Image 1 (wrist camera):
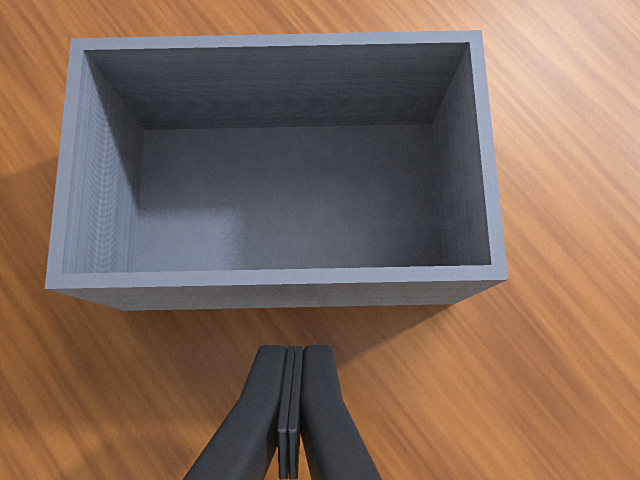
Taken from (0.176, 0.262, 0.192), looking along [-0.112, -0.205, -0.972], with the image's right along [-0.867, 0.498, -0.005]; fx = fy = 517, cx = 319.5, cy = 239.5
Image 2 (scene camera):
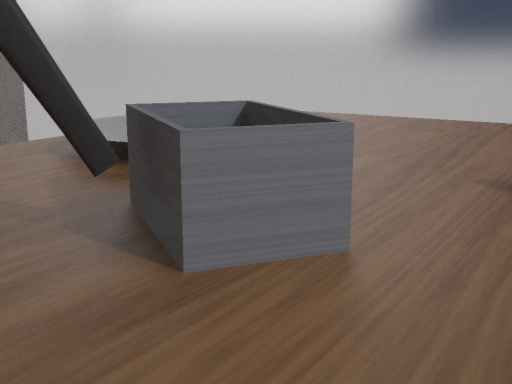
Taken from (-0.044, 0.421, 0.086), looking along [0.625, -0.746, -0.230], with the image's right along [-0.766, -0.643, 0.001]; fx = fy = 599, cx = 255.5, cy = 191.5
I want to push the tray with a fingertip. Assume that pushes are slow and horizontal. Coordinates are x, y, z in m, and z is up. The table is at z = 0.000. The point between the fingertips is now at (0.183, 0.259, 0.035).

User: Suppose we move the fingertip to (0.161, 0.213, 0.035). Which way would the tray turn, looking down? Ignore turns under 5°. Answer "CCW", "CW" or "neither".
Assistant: neither

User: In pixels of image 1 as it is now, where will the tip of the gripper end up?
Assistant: (283, 203)

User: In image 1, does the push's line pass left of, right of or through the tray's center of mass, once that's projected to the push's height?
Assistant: Through it

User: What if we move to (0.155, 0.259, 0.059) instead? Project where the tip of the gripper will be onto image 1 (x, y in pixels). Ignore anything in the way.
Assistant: (386, 310)

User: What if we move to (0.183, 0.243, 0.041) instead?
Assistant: (268, 317)

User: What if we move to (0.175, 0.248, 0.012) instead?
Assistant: (302, 328)
